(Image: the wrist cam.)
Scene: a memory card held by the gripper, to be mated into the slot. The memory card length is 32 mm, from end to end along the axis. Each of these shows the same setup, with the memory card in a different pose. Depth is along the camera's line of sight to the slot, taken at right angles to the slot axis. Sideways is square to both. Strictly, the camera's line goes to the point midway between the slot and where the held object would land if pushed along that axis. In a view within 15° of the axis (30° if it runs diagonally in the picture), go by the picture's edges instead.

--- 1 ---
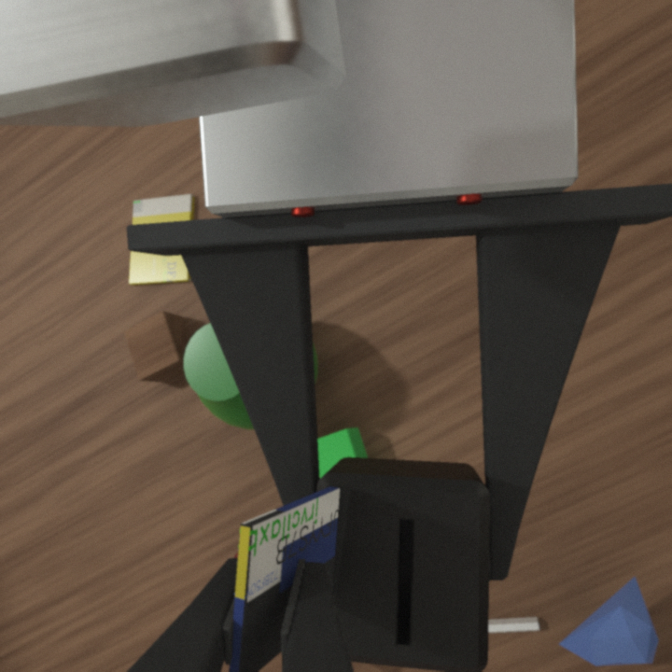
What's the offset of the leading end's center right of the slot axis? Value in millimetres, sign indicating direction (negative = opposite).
-16.1
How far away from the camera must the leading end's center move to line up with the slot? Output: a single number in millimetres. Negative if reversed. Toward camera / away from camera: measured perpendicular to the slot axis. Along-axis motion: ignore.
2.6
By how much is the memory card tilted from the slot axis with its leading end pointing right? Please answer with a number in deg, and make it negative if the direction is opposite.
16
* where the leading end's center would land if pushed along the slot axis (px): x=332, y=543

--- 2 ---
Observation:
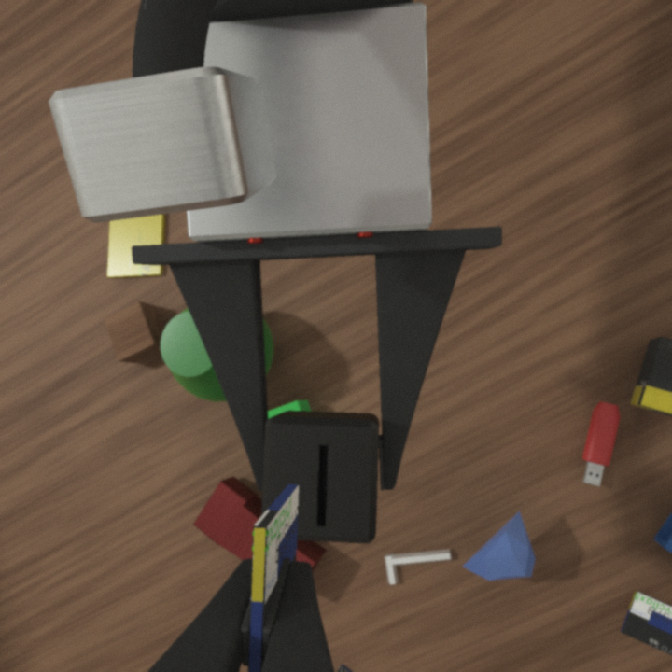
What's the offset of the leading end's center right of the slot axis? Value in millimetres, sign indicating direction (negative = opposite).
0.0
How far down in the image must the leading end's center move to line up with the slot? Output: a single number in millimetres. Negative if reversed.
0.0
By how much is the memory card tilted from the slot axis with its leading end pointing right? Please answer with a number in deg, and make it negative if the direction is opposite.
0
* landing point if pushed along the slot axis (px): x=322, y=486

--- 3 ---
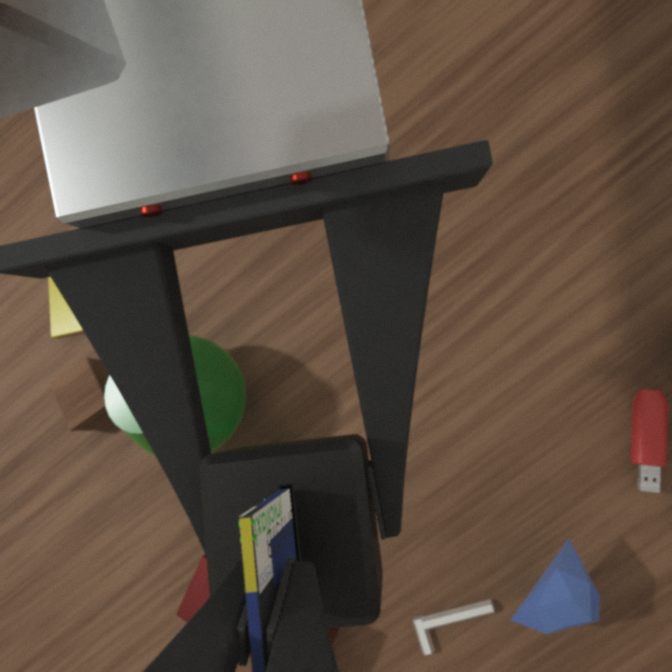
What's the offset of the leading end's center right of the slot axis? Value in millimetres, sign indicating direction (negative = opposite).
0.0
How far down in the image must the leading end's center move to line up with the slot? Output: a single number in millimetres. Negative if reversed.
-0.2
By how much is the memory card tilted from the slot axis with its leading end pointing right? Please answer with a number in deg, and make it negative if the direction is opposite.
0
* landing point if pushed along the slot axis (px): x=291, y=547

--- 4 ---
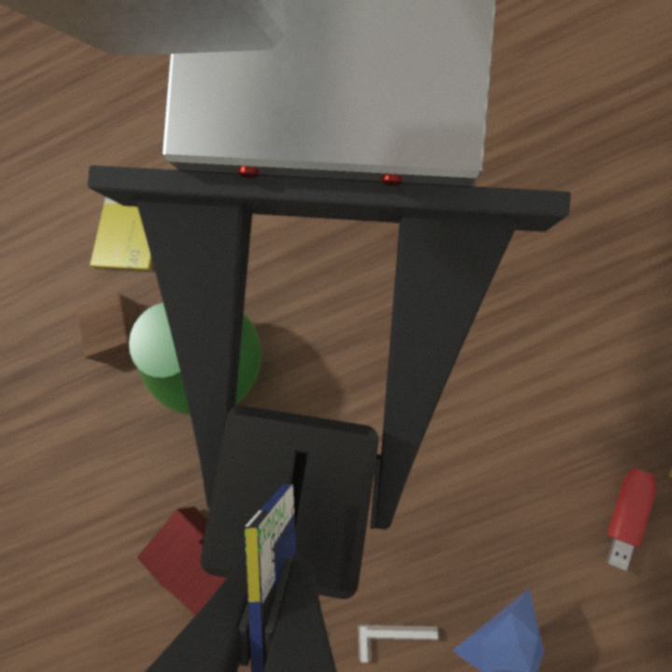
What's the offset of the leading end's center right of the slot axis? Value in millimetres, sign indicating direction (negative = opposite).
0.9
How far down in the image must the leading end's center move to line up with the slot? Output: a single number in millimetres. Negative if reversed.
-5.8
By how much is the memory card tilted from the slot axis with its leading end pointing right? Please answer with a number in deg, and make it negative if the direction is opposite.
1
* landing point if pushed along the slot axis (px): x=296, y=536

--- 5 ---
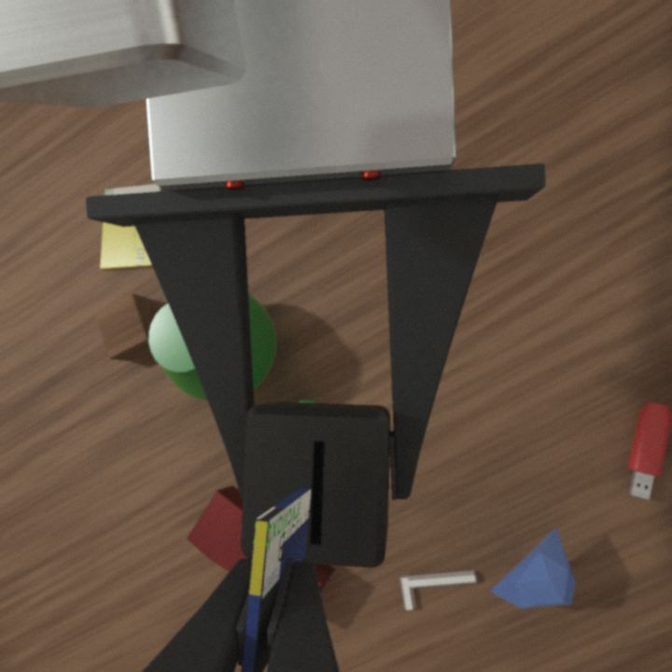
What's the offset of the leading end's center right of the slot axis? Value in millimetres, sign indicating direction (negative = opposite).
-0.2
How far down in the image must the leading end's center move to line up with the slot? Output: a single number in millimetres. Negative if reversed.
-7.0
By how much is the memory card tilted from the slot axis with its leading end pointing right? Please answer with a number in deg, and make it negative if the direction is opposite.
2
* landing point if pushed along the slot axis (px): x=316, y=522

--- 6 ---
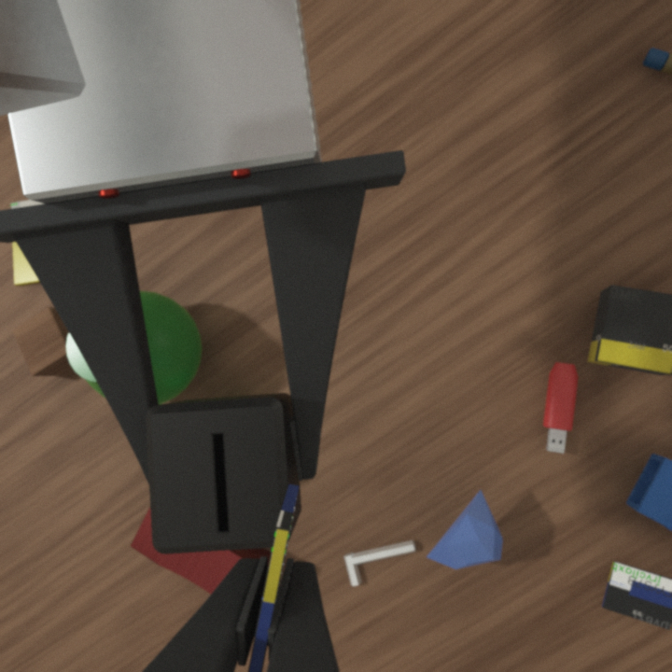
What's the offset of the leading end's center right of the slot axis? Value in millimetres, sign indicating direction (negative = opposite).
19.3
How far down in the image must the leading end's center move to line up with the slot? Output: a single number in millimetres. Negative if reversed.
-6.9
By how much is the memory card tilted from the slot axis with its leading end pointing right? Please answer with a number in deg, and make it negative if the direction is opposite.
-3
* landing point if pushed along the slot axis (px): x=296, y=511

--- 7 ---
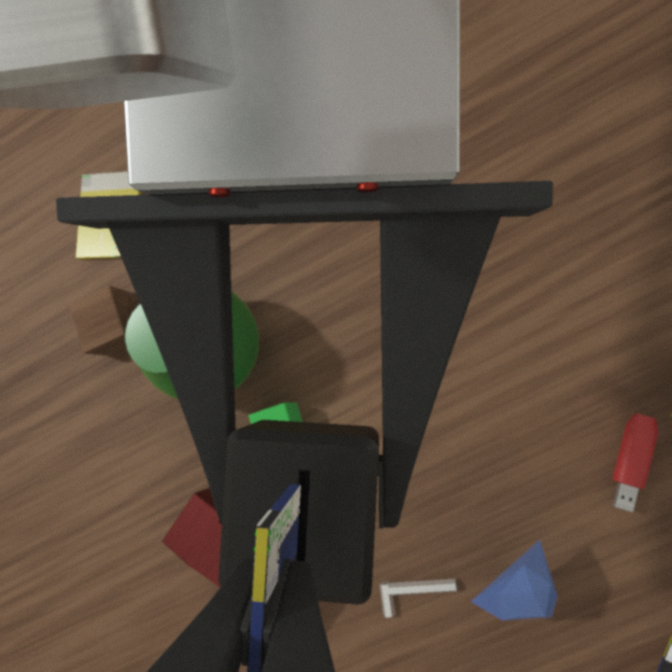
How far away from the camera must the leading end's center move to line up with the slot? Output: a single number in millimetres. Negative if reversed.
-0.2
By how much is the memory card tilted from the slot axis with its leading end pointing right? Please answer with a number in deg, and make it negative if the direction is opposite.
0
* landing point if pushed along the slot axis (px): x=301, y=526

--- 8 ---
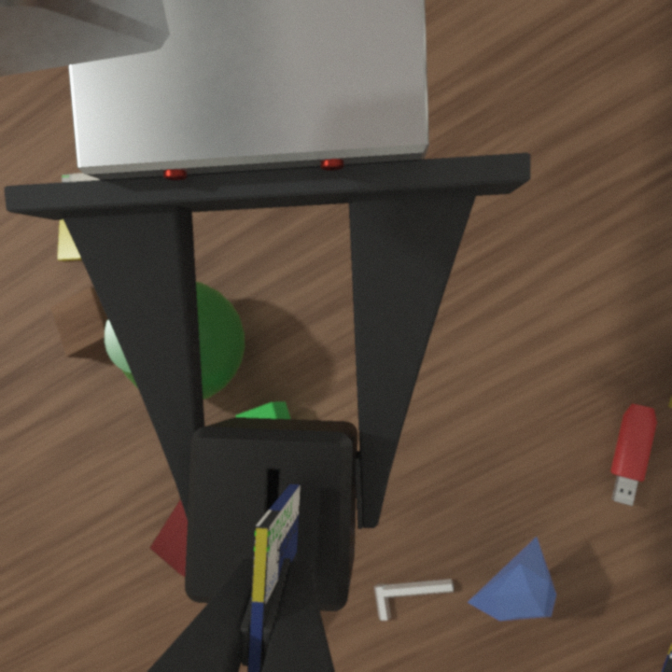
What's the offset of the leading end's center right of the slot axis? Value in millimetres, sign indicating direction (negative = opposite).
5.2
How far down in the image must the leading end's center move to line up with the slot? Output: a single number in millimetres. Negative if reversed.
-1.9
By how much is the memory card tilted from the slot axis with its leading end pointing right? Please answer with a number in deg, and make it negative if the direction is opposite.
0
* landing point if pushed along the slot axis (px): x=295, y=537
